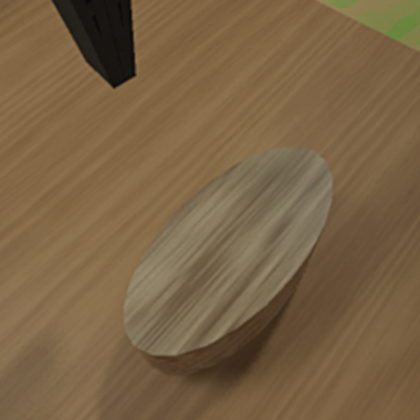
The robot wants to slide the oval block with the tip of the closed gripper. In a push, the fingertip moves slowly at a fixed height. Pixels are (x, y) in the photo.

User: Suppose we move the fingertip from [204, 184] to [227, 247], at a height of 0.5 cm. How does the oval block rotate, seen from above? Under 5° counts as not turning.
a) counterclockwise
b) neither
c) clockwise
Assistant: b
